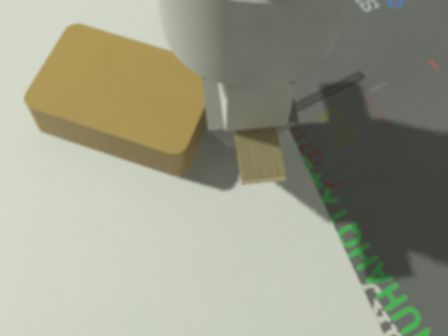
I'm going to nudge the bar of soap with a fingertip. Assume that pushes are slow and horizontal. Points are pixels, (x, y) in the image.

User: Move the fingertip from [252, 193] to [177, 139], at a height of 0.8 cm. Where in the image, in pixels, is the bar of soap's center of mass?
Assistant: [125, 97]

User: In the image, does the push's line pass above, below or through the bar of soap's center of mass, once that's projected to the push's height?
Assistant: Through it

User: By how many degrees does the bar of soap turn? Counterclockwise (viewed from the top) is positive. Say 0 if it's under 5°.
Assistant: 0
